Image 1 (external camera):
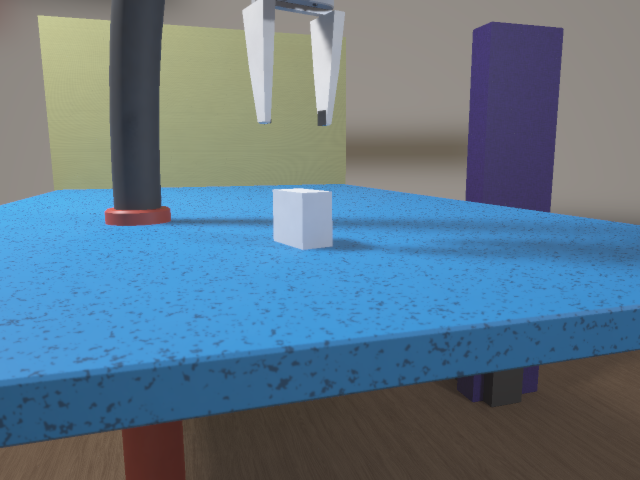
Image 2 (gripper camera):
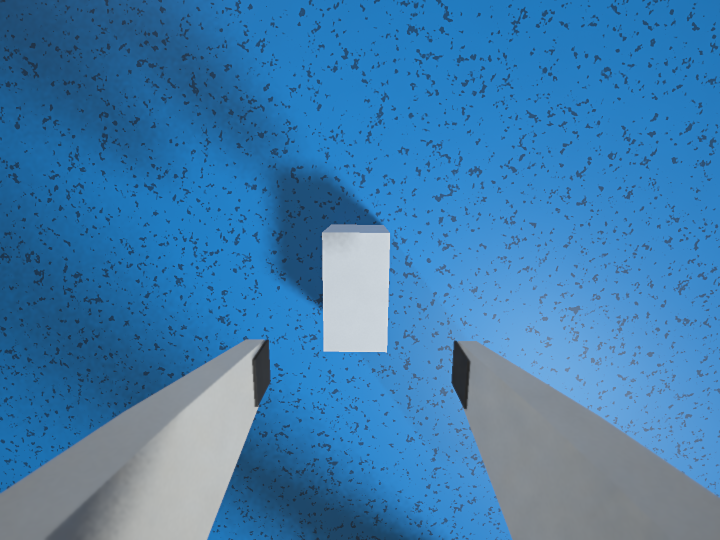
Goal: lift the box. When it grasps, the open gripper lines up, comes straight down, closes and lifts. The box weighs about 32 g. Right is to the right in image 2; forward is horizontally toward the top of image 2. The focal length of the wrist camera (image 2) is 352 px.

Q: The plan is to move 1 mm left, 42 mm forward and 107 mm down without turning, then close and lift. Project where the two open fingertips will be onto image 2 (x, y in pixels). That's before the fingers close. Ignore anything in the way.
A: [308, 219] and [410, 220]

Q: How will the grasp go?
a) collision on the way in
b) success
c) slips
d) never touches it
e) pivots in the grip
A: b

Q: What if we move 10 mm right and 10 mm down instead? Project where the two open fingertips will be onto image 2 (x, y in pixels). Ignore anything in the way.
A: [303, 348] and [471, 349]

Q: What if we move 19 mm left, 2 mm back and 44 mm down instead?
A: [253, 322] and [387, 323]

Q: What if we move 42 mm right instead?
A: [391, 360] and [574, 362]

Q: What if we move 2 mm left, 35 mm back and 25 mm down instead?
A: [284, 409] and [429, 410]

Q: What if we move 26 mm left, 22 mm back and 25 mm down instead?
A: [226, 380] and [374, 382]

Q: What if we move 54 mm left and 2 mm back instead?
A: [115, 365] and [296, 366]

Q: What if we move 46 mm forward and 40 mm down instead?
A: [288, 219] and [434, 220]
